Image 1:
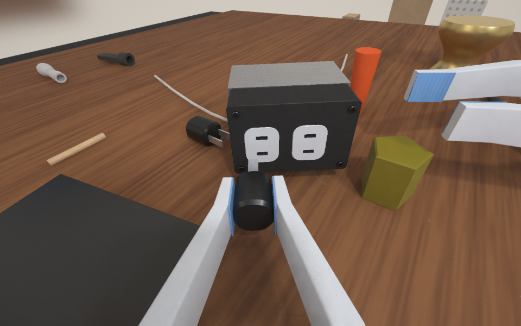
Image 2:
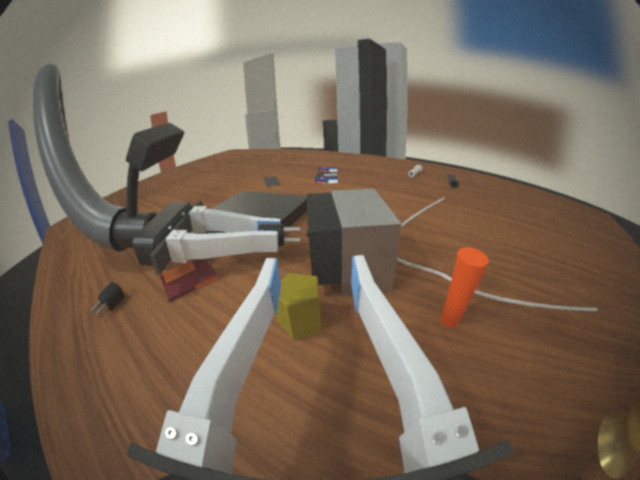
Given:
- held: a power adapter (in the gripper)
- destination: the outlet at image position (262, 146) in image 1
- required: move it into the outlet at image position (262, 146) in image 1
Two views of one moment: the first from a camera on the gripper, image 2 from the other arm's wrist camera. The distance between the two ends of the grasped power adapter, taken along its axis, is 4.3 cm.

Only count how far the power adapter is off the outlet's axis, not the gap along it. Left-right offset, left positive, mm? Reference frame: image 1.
6 mm
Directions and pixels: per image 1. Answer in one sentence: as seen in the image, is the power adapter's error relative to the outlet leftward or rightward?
Its error is leftward.
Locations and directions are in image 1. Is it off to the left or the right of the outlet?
left
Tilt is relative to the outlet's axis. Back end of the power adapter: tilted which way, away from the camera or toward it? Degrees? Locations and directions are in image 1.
Toward the camera, 4°
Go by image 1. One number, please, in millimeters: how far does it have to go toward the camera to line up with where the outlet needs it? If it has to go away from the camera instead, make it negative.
+10 mm
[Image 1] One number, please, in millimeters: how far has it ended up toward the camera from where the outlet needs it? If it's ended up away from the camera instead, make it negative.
-10 mm
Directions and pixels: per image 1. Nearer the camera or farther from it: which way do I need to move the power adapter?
Nearer the camera.
